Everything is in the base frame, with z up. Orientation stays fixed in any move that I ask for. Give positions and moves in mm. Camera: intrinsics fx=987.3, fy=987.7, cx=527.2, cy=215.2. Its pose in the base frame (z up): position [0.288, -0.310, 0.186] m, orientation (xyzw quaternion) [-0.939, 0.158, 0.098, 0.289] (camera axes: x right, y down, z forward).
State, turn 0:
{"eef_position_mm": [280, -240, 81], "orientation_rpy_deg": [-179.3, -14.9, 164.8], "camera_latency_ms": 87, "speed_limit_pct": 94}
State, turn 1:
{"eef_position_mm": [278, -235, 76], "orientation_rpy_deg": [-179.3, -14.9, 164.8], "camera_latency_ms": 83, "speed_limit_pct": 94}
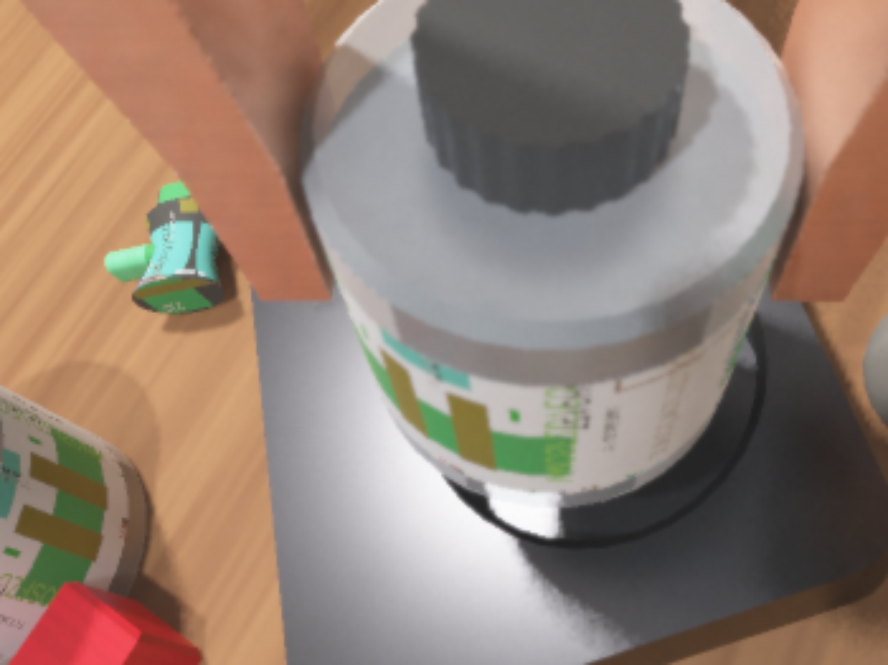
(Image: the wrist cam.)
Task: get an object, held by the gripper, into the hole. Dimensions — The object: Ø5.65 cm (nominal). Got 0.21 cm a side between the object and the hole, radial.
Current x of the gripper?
278
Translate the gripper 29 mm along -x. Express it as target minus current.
[-29, 0, 0]
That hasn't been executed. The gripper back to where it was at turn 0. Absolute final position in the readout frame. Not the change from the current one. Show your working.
Now at [278, -235, 76]
Move by [2, -5, 5]
x: 278 + 2 = 280
y: -235 - 5 = -240
z: 76 + 5 = 81
Answer: [280, -240, 81]
